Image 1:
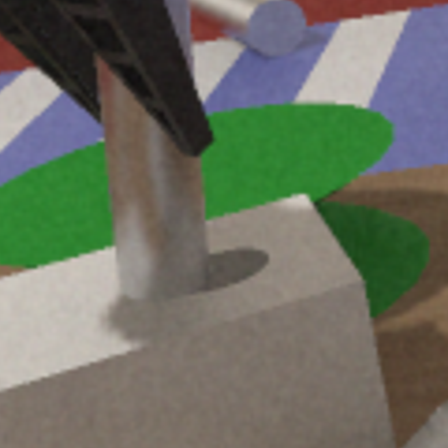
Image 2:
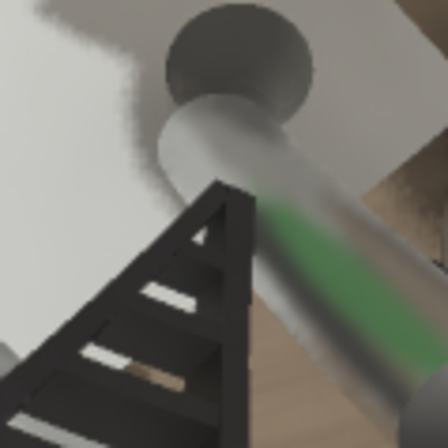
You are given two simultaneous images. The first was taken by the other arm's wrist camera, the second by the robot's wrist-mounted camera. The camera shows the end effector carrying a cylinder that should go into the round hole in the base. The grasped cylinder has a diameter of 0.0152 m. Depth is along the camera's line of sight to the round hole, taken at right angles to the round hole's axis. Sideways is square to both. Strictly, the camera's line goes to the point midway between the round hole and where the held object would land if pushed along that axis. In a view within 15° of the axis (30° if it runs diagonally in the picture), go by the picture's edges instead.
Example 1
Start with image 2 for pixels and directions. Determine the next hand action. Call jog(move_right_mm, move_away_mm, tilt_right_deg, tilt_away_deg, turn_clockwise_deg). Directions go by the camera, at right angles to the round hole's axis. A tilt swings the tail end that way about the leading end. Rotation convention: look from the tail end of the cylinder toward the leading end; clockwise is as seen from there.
jog(7.0, -7.2, -9, -11, 0)
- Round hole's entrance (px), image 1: (215, 270)
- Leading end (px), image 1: (164, 276)
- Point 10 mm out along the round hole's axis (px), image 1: (204, 219)
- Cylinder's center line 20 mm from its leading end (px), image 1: (155, 177)
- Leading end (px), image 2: (216, 145)
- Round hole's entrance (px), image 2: (240, 71)
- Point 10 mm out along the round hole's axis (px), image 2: (252, 91)
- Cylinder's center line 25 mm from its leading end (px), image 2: (295, 232)
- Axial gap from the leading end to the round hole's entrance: 3 mm
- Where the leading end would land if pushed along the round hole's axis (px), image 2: (212, 136)
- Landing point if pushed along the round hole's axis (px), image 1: (168, 294)
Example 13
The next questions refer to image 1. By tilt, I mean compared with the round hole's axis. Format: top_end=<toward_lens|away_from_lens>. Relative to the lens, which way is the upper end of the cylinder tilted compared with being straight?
top_end=toward_lens
